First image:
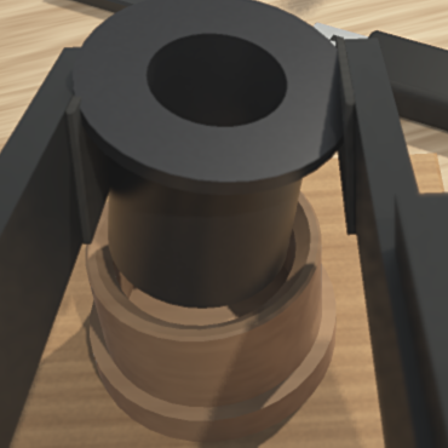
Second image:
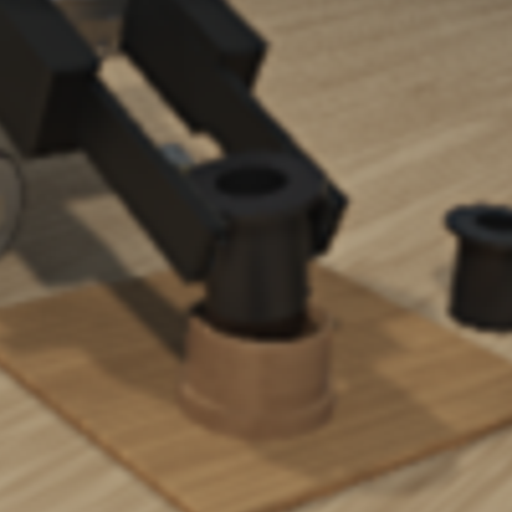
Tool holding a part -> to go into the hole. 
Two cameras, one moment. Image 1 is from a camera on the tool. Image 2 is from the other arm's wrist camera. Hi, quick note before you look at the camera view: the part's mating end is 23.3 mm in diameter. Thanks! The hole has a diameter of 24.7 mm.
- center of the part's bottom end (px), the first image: [199, 234]
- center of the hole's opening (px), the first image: [203, 239]
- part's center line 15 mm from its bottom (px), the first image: [208, 154]
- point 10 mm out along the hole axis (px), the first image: [196, 189]
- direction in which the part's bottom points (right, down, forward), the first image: [-0.16, 0.72, 0.68]
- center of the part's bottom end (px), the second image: [257, 295]
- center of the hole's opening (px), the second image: [262, 315]
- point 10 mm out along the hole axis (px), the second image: [265, 272]
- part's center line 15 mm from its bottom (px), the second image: [254, 233]
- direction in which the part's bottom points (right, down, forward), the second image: [0.02, 0.90, 0.44]
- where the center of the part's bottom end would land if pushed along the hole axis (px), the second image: [256, 311]
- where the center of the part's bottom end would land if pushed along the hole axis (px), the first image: [202, 252]

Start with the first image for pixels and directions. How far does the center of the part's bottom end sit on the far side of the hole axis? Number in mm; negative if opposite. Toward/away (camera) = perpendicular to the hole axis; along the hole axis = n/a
-2

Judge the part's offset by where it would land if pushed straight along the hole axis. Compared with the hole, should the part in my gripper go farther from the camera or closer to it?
It should go farther from the camera.

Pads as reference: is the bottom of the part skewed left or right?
left

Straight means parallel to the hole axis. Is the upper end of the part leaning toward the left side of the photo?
No
